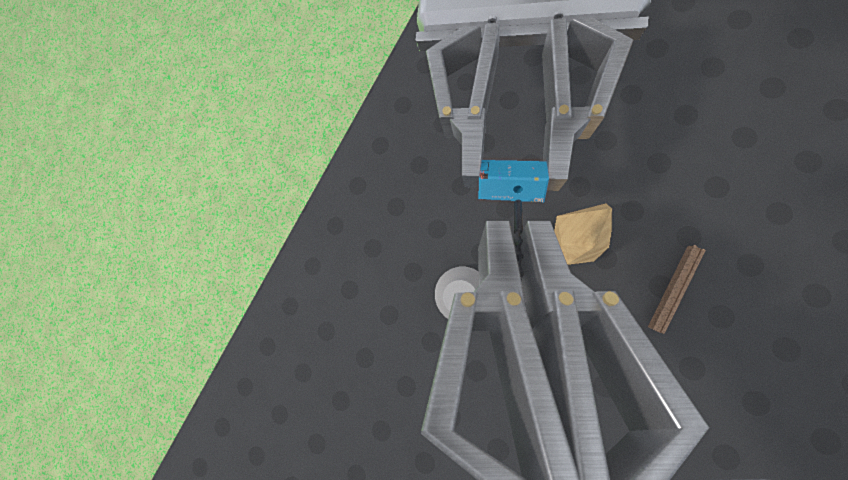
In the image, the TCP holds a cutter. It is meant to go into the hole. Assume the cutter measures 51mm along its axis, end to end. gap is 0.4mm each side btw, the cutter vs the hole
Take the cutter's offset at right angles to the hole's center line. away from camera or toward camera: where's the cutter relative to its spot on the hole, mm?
away from camera, 1.9 mm
